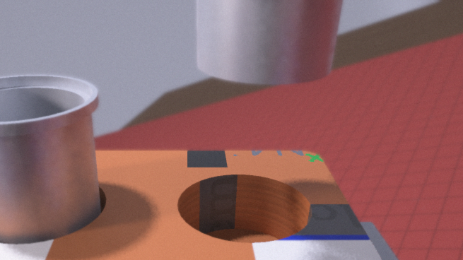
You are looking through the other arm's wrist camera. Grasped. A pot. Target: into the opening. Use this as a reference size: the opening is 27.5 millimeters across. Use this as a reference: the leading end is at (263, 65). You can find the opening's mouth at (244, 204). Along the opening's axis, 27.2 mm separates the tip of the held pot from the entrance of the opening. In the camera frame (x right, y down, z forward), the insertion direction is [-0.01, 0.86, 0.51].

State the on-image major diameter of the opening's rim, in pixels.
134 px

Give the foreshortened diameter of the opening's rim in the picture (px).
68 px

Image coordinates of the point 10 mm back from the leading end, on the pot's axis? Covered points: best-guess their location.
(267, 7)

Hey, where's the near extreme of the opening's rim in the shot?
(240, 242)

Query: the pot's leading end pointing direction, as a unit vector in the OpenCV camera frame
[-0.01, 0.86, 0.51]

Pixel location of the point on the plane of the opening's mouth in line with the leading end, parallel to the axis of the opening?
(252, 194)

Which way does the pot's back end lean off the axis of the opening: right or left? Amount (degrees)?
0 degrees

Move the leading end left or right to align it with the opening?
left

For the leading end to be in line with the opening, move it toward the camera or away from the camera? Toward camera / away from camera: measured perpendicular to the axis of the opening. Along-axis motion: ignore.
toward

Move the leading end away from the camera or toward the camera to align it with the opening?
toward
